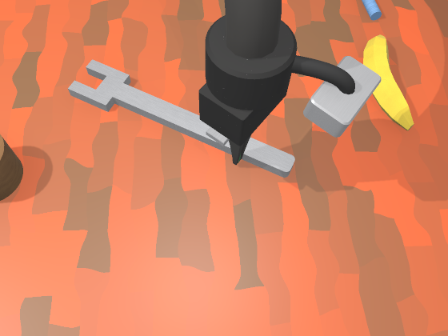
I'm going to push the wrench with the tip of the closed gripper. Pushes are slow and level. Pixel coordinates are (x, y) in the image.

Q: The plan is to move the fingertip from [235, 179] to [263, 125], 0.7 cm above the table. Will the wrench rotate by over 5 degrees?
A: Yes.
